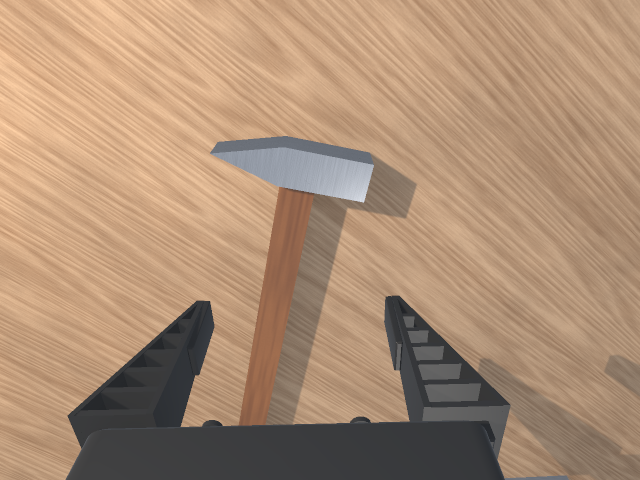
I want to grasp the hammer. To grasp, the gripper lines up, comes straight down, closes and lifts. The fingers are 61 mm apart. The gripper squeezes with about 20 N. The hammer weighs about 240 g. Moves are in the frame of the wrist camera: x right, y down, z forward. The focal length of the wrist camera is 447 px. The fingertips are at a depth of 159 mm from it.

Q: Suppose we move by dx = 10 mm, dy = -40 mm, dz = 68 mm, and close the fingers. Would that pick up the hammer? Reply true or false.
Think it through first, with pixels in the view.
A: Open fingertips: (264, 212) and (384, 209)
Their height above the table: 26 mm
Way in: clear.
Between the pads: nothing. They close 6 mm short of it.
Answer: false

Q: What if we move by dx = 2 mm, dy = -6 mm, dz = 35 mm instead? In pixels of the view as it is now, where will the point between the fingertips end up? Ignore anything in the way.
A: (307, 284)

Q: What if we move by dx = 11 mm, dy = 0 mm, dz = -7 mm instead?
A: (328, 314)

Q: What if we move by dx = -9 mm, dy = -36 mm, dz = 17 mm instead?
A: (278, 212)

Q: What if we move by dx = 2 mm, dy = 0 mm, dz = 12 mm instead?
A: (306, 306)

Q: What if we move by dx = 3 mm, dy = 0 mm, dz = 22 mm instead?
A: (308, 302)

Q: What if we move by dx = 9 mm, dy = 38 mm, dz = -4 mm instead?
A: (323, 423)

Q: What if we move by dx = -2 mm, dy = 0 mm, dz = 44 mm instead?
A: (297, 295)

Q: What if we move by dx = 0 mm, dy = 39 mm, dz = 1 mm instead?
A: (298, 420)
